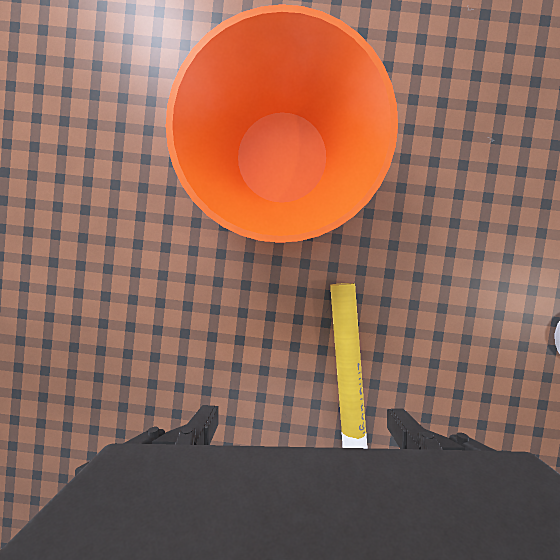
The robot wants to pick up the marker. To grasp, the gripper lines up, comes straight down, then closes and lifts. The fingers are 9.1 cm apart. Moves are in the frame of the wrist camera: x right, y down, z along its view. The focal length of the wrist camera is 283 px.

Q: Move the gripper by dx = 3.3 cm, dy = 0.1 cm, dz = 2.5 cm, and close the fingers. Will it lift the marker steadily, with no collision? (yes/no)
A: no
